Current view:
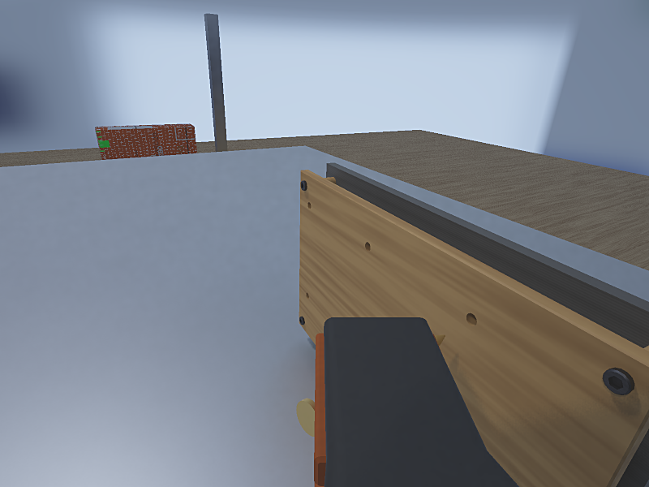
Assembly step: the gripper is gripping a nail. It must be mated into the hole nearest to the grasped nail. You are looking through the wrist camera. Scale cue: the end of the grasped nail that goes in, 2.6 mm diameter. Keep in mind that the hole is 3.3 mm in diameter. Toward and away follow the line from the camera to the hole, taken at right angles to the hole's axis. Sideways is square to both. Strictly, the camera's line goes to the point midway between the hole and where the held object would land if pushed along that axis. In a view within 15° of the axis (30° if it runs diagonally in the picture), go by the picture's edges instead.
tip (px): (444, 335)
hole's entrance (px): (471, 319)
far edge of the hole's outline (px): (467, 321)
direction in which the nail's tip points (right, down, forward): [0.73, -0.17, 0.67]
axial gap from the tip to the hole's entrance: 10.7 mm
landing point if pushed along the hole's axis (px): (477, 323)
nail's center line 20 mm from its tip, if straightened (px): (373, 361)
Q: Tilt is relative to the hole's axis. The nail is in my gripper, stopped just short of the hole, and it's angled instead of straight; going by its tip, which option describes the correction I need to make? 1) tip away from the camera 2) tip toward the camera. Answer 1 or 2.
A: 2
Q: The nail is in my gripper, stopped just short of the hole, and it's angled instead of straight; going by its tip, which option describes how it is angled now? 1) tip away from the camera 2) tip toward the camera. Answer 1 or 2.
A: 1
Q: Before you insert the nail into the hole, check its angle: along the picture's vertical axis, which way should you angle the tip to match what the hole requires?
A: Down
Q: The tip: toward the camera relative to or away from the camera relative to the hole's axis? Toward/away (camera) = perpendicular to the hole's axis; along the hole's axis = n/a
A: toward
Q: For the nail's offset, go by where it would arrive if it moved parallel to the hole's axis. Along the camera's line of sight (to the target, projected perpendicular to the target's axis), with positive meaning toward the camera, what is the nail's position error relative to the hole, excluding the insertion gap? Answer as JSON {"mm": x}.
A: {"mm": 1.3}
